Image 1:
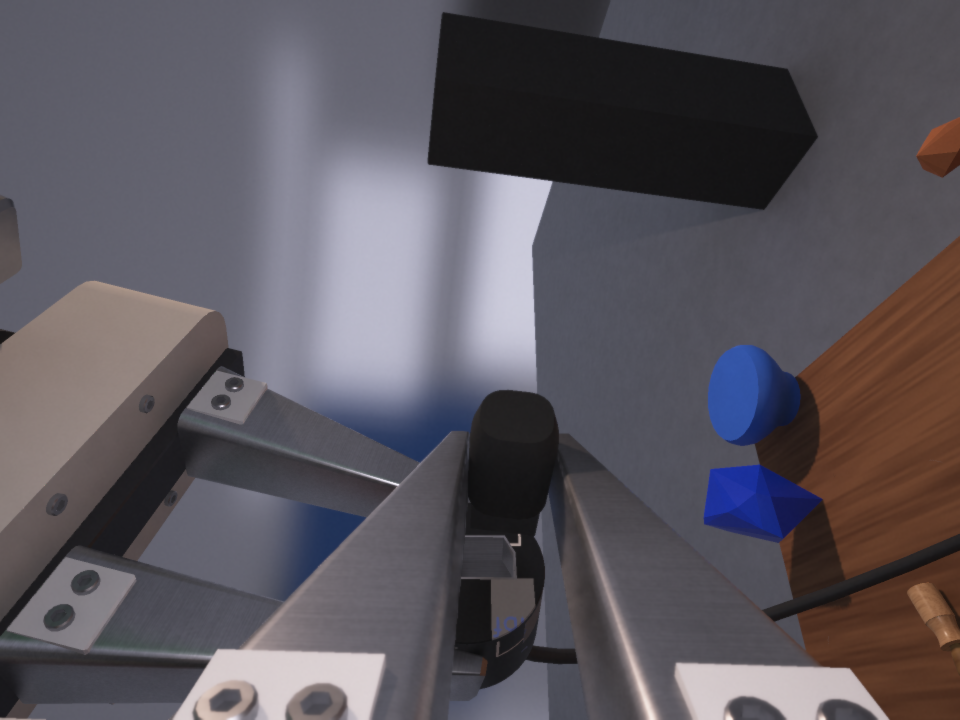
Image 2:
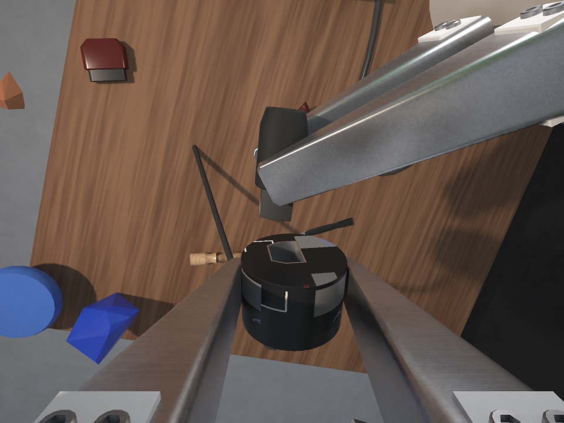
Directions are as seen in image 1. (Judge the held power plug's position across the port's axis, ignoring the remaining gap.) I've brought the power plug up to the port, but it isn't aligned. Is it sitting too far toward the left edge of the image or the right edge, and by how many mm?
The right edge, 5 mm
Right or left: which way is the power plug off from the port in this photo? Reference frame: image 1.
It's off to the right.
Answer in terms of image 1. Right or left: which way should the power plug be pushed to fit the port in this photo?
It should be pushed to the left.
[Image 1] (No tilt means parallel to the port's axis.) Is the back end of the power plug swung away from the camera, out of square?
No
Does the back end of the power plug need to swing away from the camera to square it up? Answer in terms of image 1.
Yes
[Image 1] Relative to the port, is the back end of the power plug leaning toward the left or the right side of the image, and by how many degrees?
Toward the right side, 2 degrees
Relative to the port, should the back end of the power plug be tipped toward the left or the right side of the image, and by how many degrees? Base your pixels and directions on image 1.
Toward the left side, 2 degrees
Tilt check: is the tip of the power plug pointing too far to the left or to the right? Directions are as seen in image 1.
left
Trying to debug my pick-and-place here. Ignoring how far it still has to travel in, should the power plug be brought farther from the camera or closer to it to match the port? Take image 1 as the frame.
Closer
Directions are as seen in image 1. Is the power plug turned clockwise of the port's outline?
Yes.
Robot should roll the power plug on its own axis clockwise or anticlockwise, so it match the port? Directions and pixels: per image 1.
anticlockwise
